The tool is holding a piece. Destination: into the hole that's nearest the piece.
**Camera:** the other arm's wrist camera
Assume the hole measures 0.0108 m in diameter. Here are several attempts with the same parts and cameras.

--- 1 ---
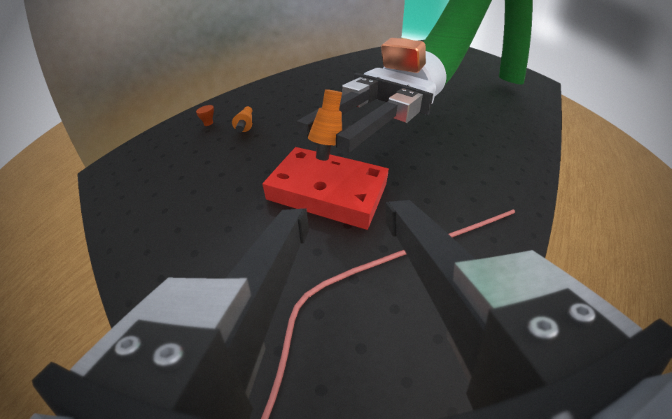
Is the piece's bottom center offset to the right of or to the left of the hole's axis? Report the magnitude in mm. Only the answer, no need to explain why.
2.5 mm right

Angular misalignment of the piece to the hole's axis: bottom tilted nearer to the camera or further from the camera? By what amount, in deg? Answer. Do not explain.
15° nearer

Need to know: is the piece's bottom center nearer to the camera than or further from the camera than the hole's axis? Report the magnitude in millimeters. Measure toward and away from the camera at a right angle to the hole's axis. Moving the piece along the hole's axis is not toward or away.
3.2 mm further

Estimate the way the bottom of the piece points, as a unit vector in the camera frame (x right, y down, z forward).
[-0.17, 0.85, 0.49]

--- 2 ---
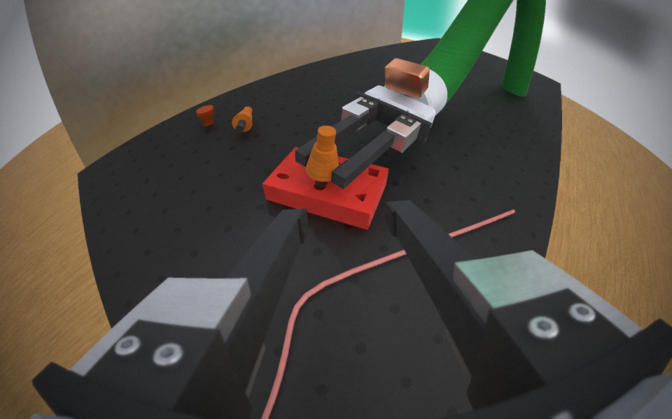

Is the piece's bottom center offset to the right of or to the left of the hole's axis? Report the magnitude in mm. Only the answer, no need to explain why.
1.0 mm right

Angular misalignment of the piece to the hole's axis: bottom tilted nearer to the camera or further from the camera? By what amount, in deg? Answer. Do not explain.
7° further

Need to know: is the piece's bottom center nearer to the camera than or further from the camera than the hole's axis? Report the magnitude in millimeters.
1.0 mm further

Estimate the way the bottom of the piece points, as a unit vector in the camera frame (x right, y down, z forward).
[-0.11, 0.60, 0.79]

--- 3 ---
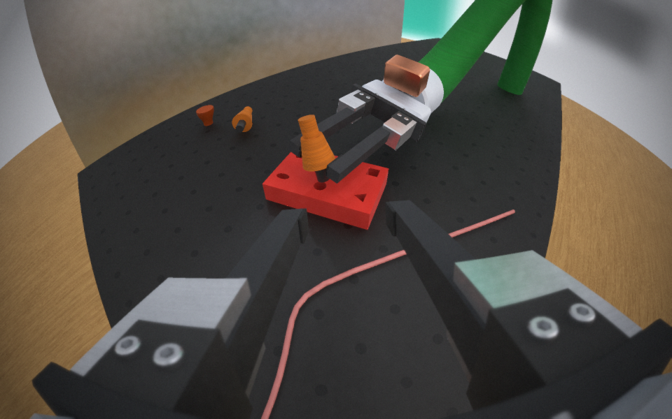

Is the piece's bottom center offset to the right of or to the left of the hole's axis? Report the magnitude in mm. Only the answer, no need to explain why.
3.3 mm right

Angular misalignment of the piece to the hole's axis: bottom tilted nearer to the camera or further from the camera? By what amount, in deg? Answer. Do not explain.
11° nearer

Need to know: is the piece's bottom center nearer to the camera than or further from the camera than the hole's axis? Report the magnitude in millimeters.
1.6 mm nearer

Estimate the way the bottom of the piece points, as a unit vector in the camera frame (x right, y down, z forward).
[0.22, 0.79, 0.57]

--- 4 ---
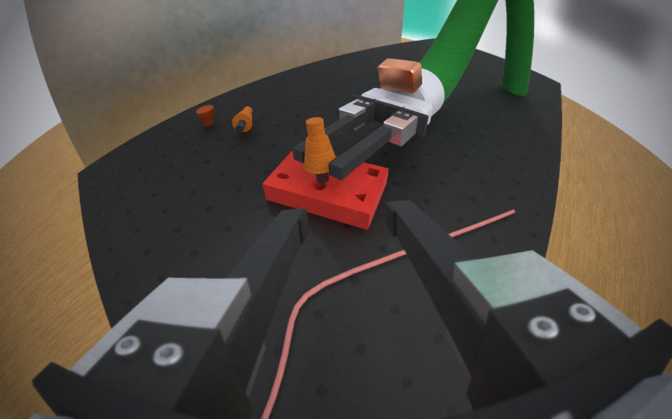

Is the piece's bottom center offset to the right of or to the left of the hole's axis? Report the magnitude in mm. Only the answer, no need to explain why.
2.4 mm right

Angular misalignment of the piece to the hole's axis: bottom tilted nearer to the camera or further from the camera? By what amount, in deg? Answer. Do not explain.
4° nearer

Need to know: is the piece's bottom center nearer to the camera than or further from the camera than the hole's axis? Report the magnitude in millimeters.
1.3 mm further

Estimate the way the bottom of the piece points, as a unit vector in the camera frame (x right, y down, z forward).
[0.09, 0.74, 0.67]

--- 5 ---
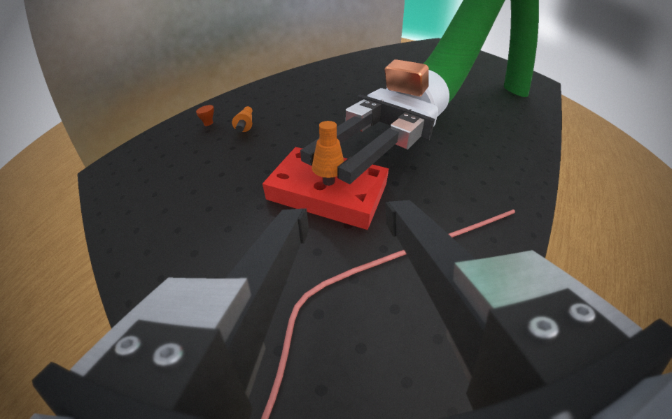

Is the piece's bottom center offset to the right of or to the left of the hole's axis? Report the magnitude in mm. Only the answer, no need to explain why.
7.3 mm right

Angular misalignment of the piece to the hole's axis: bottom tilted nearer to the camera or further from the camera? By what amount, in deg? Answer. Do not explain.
0°

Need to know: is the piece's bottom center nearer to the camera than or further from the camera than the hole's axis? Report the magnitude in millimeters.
1.1 mm further

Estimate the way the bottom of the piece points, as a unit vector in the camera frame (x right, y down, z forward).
[0.00, 0.69, 0.72]

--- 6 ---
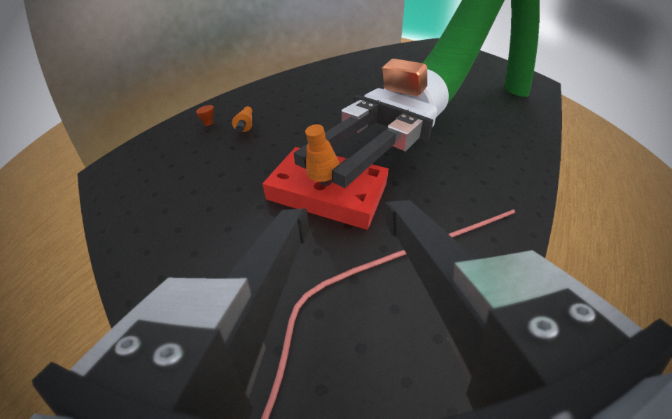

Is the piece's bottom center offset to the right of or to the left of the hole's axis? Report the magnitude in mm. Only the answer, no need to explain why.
5.1 mm right

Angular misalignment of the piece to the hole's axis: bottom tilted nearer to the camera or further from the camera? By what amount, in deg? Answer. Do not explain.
8° further

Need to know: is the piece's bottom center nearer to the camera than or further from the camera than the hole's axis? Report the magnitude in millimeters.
3.2 mm nearer

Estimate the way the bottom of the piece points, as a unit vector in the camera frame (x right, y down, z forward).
[0.12, 0.57, 0.81]
